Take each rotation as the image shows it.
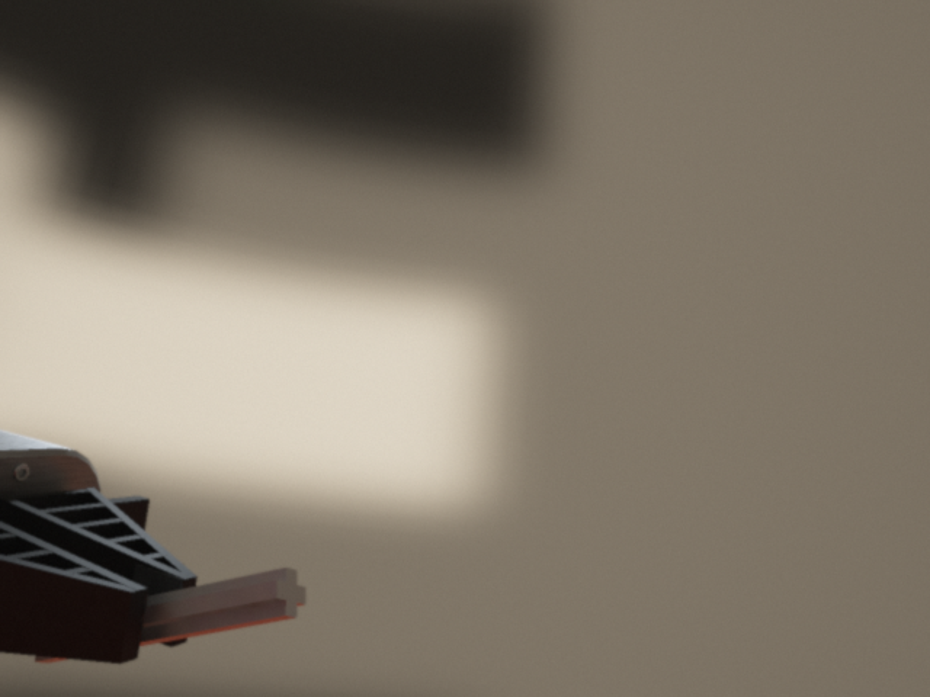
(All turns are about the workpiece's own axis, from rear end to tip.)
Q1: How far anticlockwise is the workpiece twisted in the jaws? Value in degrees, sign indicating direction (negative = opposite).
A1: -18.3
